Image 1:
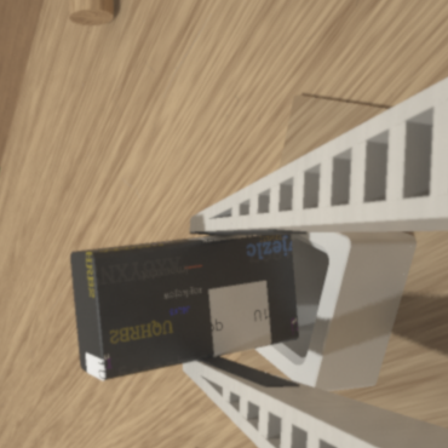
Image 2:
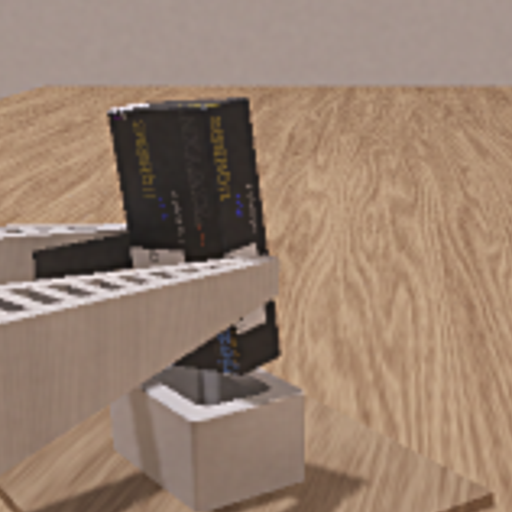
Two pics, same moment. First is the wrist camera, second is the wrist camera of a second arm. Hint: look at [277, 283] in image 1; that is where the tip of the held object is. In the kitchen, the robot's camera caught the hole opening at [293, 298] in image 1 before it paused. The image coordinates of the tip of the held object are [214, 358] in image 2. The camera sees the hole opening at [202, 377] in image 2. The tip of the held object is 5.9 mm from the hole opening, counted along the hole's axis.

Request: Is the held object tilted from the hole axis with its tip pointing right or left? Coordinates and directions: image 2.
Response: Right
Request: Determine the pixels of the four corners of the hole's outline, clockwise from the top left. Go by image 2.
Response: [141, 365], [199, 353], [266, 389], [205, 404]
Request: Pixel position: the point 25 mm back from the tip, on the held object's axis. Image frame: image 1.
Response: [206, 294]
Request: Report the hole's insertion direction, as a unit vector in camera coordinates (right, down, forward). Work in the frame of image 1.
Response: [0.94, -0.01, 0.34]
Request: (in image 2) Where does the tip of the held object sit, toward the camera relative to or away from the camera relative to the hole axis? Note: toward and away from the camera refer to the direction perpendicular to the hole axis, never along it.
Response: Toward
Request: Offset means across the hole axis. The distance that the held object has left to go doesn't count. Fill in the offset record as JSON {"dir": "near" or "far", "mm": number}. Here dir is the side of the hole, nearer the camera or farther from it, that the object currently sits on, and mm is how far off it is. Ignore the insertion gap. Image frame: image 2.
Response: {"dir": "near", "mm": 3}
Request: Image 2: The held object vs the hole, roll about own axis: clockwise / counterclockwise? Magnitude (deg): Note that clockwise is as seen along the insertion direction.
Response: 19° counterclockwise
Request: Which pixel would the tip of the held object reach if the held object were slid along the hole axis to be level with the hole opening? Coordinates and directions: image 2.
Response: [215, 380]
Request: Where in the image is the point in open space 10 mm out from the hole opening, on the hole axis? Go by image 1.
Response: [265, 299]
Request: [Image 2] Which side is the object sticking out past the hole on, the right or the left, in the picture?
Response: right
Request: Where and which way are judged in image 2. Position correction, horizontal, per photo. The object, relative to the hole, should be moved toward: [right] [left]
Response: Left
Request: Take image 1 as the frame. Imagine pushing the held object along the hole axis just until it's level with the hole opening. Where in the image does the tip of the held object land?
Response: [293, 282]
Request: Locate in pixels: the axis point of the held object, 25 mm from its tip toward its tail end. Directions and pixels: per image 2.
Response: [200, 260]
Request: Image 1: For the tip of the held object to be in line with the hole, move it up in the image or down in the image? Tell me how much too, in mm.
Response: 5 mm down
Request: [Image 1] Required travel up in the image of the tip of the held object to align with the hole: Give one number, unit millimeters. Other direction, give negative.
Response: -5
